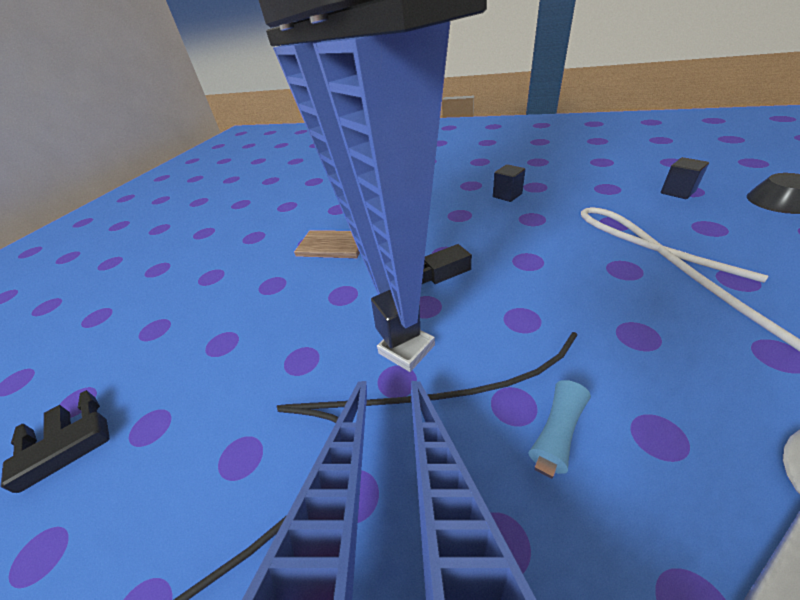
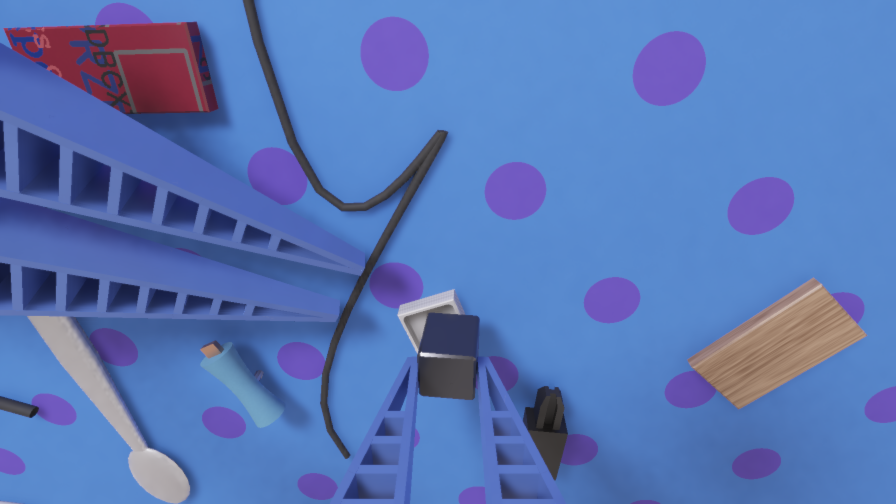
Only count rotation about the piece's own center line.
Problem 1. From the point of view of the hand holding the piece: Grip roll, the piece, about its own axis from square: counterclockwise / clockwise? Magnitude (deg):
Counterclockwise, 0.1°

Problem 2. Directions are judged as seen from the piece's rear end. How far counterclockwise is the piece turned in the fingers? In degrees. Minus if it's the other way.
+0.1
